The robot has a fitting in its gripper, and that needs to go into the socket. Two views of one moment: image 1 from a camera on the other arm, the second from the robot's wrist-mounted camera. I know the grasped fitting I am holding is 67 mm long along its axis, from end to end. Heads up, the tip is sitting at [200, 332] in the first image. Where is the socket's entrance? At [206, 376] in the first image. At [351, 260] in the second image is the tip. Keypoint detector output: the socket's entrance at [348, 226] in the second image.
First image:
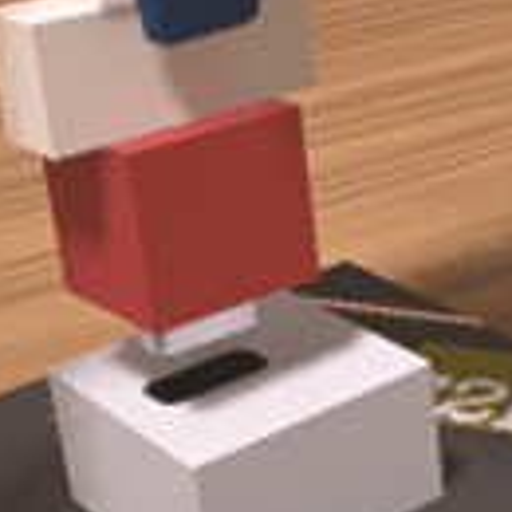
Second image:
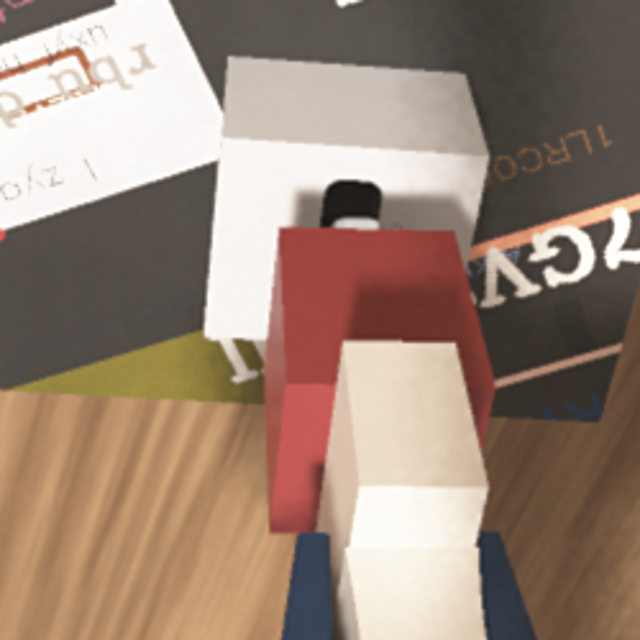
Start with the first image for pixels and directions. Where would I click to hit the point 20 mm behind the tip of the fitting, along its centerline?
[180, 199]
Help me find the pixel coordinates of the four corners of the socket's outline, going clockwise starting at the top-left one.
[134, 388], [242, 344], [277, 364], [167, 409]
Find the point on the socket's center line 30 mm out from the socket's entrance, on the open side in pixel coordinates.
[175, 181]
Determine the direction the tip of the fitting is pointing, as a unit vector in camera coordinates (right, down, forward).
[0.06, 0.93, 0.37]
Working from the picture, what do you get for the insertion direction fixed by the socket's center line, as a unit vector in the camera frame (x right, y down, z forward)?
[0.06, 0.91, 0.42]
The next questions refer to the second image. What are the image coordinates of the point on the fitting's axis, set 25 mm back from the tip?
[371, 408]
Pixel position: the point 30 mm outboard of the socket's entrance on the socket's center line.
[363, 389]
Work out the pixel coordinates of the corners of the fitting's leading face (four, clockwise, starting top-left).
[331, 218], [382, 219], [370, 300], [321, 299]
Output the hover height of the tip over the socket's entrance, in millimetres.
7 mm
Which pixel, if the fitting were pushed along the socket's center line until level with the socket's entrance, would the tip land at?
[348, 227]
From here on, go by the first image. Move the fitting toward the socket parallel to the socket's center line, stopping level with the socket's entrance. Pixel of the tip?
[207, 375]
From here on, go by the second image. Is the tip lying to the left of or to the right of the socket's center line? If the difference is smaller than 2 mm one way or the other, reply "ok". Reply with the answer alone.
ok
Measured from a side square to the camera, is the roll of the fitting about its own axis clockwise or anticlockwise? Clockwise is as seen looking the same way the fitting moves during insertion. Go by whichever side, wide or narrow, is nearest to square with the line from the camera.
clockwise
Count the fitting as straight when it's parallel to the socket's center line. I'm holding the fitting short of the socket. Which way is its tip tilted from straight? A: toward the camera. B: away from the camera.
A
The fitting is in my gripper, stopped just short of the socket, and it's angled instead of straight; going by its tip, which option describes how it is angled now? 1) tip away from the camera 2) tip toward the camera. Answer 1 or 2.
2
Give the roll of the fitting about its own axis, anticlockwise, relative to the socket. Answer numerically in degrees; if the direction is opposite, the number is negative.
1
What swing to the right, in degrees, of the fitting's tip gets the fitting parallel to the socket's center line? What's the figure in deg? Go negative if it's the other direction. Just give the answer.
2
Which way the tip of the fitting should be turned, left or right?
It should be turned to the right.
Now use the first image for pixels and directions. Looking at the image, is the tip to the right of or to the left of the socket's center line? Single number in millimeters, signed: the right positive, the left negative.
0
